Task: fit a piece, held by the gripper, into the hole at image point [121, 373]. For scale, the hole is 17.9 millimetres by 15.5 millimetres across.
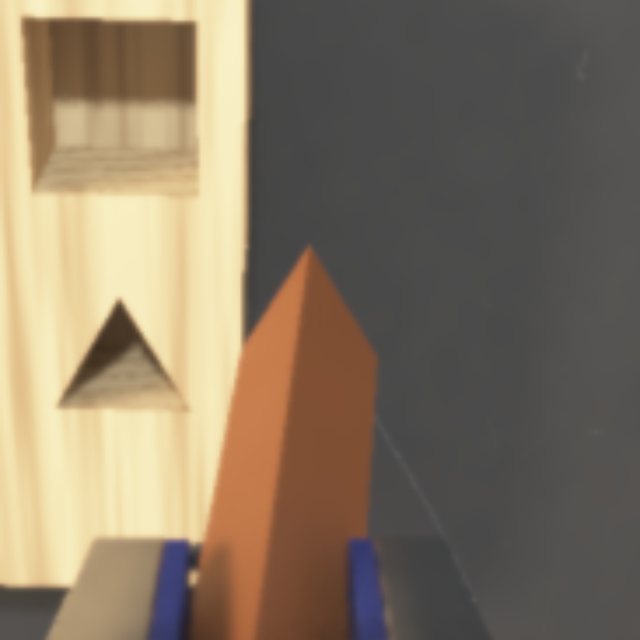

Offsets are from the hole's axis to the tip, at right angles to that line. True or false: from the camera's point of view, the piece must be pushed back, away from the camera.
True
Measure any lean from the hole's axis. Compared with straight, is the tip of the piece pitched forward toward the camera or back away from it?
The tip is pitched forward toward the camera.
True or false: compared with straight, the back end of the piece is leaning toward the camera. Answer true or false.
false
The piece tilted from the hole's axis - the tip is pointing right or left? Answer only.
Right
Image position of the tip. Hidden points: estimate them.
(309, 315)
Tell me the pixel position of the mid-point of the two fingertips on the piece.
(269, 582)
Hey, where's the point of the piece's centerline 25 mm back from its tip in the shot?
(293, 435)
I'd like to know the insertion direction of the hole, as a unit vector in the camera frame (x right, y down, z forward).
[0.01, -0.55, 0.84]
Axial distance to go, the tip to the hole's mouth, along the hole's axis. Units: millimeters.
8 mm
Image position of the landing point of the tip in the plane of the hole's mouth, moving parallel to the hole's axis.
(308, 290)
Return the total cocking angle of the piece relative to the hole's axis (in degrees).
10
